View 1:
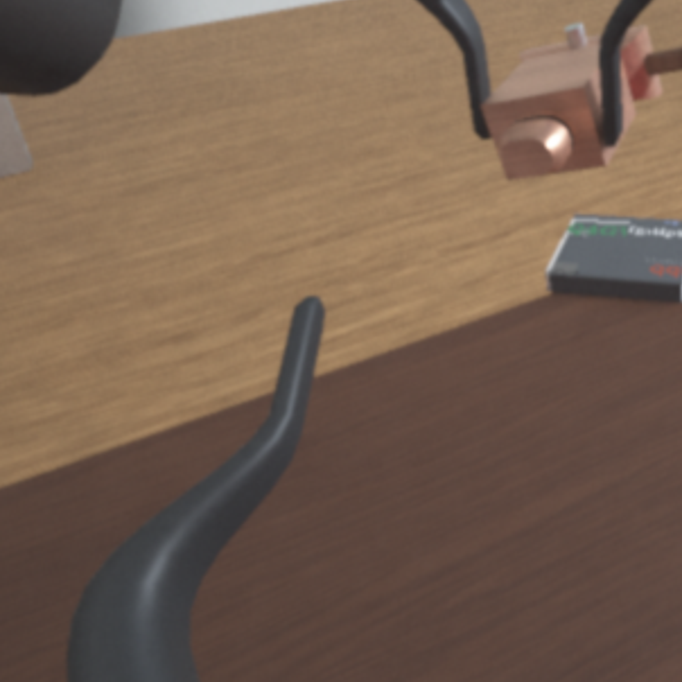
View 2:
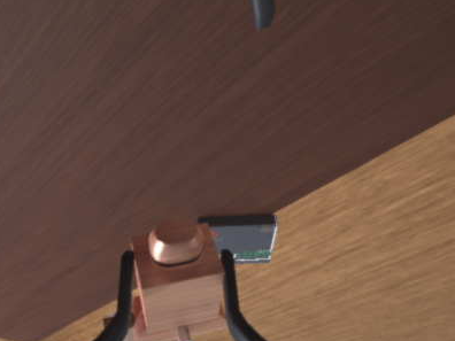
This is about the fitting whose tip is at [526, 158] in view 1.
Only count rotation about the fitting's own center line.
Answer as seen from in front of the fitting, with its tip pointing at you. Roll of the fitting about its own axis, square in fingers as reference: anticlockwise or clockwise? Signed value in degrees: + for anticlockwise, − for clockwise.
+13
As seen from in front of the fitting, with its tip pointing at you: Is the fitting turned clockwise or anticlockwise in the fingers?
anticlockwise
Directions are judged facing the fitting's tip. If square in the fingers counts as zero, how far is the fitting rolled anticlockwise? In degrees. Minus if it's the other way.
+13
